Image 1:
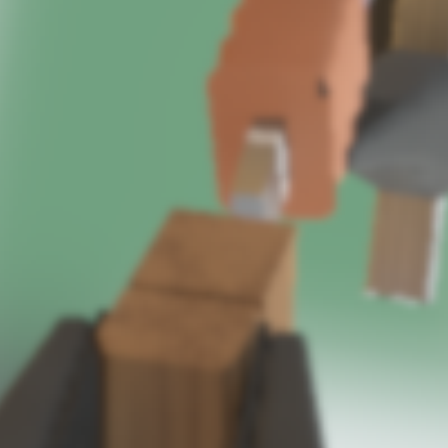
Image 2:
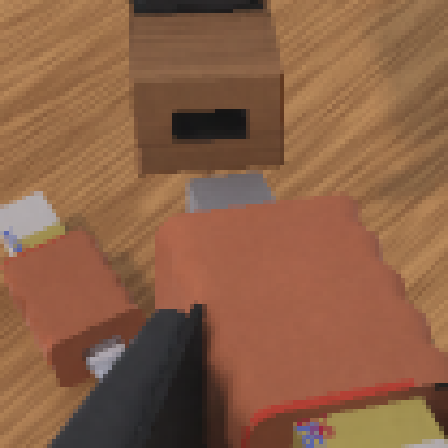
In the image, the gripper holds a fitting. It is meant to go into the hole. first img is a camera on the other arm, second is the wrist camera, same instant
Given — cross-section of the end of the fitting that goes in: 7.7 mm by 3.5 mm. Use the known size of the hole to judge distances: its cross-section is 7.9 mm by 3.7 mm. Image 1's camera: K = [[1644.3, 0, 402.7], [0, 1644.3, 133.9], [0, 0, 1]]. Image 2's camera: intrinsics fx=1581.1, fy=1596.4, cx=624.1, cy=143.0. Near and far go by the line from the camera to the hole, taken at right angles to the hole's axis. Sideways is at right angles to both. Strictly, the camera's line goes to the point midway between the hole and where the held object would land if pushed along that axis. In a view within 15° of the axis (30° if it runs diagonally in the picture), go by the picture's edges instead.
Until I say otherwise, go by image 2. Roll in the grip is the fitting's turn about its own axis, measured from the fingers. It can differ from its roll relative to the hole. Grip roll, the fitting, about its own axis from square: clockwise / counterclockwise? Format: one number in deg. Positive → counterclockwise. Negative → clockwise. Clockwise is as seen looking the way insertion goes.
-5
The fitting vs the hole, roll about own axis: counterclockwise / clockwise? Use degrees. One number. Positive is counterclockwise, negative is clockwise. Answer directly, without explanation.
-3
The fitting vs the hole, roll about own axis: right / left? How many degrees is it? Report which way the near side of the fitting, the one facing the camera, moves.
Right, 3 degrees
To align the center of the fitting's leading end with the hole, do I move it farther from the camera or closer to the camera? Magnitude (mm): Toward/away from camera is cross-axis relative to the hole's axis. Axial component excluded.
Closer, 1.3 mm
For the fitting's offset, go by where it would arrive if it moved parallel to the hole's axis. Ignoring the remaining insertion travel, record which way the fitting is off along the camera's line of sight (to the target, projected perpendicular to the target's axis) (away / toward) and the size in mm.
Away, 1.3 mm
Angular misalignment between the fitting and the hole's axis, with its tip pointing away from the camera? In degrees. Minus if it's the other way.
-3
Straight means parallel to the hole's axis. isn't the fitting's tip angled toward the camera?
yes
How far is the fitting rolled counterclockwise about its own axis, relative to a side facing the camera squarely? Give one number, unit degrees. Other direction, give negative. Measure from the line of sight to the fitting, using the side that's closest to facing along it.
-23
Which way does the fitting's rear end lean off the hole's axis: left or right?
Right
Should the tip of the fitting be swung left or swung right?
It should be swung right.
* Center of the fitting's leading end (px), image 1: (249, 223)
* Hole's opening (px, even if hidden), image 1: (233, 287)
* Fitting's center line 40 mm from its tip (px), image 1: (311, 15)
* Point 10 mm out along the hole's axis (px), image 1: (257, 238)
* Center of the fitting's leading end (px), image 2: (222, 189)
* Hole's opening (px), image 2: (210, 125)
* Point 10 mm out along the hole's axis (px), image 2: (215, 171)
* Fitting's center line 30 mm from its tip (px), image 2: (309, 364)
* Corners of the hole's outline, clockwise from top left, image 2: (171, 112), (246, 108), (247, 138), (173, 142)
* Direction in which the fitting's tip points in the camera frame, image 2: [-0.45, -0.50, 0.74]
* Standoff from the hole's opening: 11.6 mm
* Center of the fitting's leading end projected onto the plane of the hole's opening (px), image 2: (216, 135)
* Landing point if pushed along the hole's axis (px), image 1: (220, 280)
